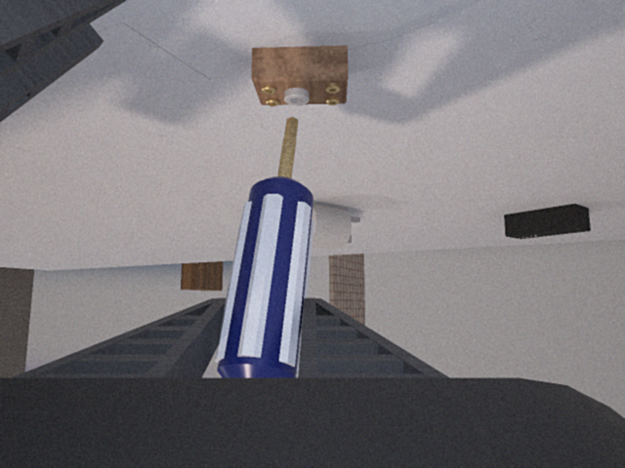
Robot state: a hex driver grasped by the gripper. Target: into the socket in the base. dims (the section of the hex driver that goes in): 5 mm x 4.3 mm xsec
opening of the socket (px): (296, 100)
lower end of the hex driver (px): (292, 120)
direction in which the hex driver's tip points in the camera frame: [0.08, -0.86, 0.50]
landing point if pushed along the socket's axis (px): (292, 101)
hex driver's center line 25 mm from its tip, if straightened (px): (292, 185)
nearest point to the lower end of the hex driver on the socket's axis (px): (296, 120)
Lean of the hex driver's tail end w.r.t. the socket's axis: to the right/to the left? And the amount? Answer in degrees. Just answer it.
5.6° left
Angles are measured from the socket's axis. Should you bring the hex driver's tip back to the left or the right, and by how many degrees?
The left, 5.6°
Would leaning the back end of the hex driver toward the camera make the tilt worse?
Yes
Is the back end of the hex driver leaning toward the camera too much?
Yes
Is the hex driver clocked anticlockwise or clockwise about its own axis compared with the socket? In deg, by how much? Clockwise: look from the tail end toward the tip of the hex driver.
Unclear from this view: somewhere between 33.0° clockwise and 3.0° anticlockwise. A closer look or another angle would help.
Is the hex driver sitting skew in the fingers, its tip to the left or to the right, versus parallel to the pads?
right
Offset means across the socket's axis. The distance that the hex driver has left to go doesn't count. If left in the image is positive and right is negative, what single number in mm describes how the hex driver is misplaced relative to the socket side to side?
+2 mm
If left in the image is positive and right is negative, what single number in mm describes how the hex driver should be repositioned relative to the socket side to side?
-2 mm
